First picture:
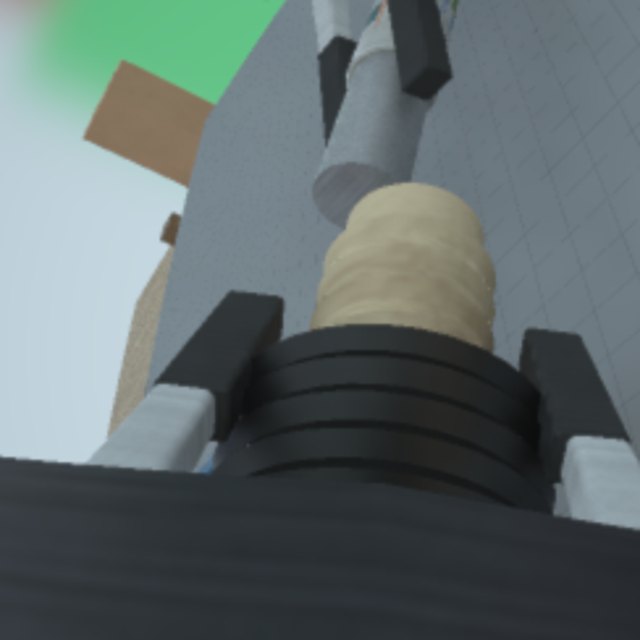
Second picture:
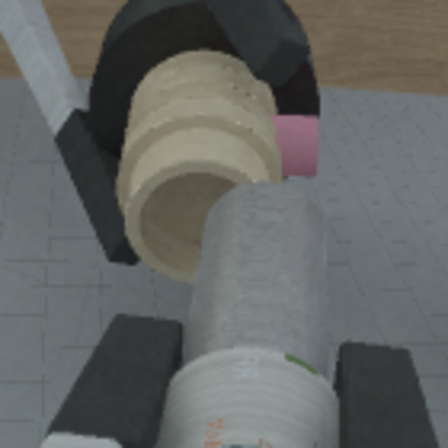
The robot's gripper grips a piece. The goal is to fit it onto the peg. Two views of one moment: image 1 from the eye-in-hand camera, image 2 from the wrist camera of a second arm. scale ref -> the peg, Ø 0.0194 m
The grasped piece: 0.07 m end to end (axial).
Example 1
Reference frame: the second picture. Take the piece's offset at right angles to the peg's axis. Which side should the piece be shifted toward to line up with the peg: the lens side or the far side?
the lens side
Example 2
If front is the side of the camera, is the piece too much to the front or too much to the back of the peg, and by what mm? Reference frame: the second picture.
Too much to the back, 9 mm.
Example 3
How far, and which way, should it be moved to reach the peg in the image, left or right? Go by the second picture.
11 mm right
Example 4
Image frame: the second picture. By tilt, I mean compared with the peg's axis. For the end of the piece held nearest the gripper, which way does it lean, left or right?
left
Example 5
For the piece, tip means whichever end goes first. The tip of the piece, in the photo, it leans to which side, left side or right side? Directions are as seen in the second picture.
right
